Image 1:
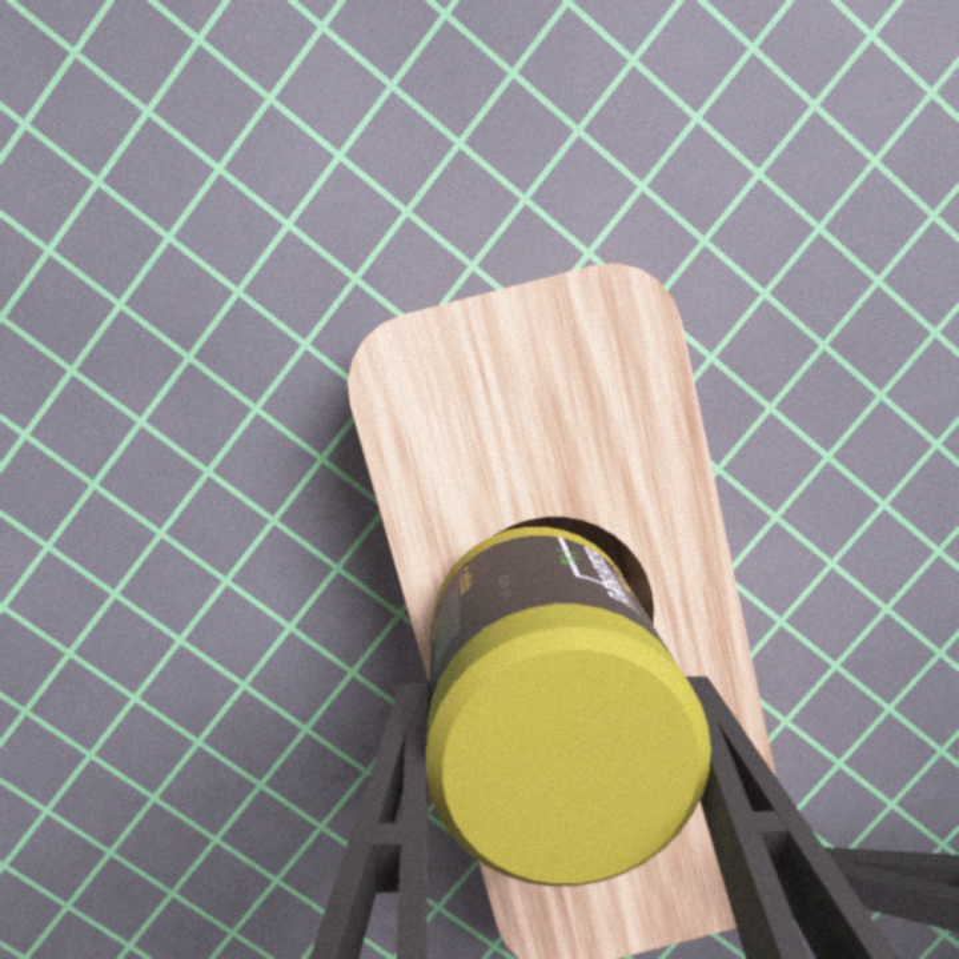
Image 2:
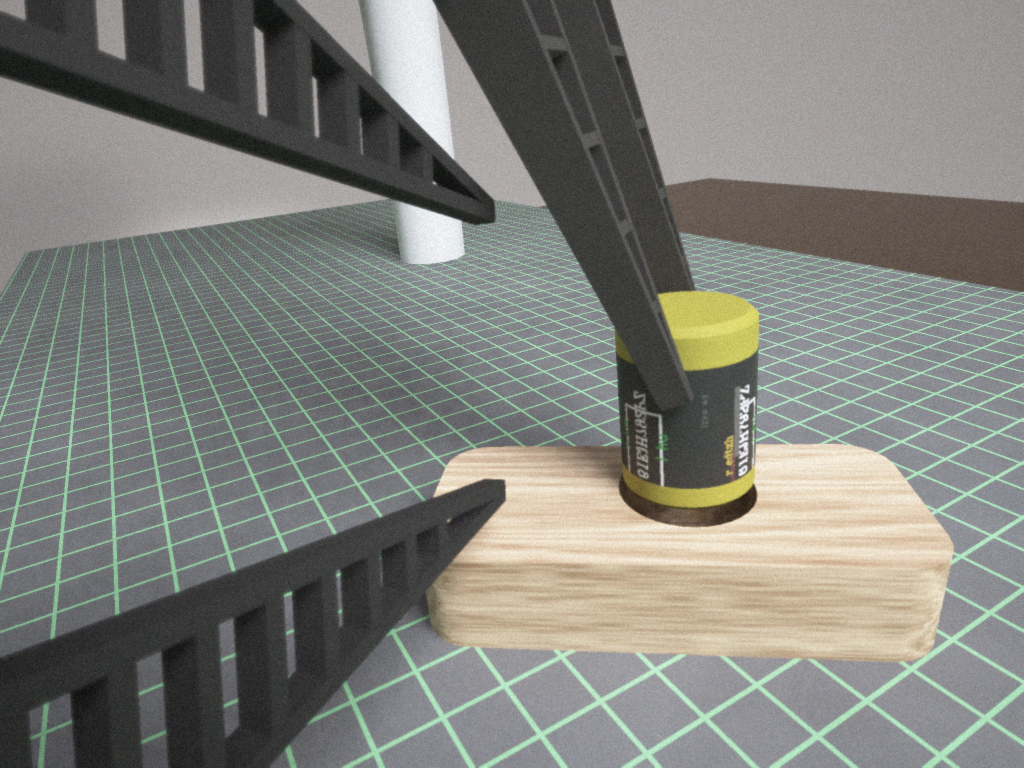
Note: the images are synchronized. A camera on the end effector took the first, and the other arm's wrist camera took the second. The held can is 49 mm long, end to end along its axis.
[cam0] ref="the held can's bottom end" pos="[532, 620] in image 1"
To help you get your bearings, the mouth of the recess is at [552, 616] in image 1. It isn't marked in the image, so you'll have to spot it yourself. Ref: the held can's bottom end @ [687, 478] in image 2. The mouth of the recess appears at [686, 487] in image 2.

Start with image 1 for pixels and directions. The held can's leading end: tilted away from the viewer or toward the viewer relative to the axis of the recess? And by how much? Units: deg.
2° toward
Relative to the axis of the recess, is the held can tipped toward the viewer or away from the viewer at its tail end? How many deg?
2° away
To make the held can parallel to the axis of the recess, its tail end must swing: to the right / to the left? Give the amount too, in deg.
1° right
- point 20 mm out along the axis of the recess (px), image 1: [568, 660]
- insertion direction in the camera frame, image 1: [-0.04, -0.17, 0.98]
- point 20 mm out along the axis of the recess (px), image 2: [688, 421]
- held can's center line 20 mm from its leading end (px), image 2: [686, 412]
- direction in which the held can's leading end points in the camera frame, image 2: [0.11, 0.92, 0.37]
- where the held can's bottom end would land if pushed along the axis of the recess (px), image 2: [687, 480]
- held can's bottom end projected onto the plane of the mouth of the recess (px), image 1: [531, 618]
